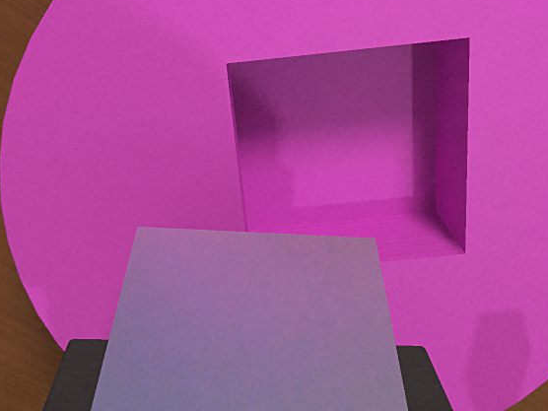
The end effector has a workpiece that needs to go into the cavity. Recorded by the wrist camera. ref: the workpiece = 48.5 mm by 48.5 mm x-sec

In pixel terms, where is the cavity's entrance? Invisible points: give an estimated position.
(352, 164)
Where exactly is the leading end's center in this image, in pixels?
(251, 311)
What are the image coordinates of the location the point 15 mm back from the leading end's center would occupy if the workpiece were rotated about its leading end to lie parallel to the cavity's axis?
(253, 352)
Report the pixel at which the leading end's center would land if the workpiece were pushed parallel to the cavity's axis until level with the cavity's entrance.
(249, 271)
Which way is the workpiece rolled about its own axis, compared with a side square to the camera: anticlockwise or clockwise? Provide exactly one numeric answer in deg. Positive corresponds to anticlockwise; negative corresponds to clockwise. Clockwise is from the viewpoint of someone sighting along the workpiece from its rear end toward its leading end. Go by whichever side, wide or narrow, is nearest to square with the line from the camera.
-1
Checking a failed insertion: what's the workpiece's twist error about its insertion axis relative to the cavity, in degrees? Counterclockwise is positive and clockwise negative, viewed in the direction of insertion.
-8°
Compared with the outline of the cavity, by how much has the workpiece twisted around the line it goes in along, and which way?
Clockwise, 8°.
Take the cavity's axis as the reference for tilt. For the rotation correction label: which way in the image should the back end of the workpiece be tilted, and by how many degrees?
Right, 6°
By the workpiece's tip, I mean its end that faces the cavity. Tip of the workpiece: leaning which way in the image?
Right
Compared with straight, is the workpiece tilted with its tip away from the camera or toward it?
It's tilted with its tip toward the camera.
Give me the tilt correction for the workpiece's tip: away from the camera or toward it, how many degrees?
Away from the camera, 14°
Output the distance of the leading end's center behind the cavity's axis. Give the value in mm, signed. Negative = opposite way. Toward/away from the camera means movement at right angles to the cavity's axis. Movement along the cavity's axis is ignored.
+22.4
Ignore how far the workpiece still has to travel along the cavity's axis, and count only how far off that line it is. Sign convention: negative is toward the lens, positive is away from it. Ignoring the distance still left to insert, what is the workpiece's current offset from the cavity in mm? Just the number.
22.4
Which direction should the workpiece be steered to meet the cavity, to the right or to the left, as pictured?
It should be steered to the right.
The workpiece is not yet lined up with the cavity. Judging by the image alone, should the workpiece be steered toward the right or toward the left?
Toward the right
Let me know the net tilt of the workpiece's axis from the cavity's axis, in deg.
15
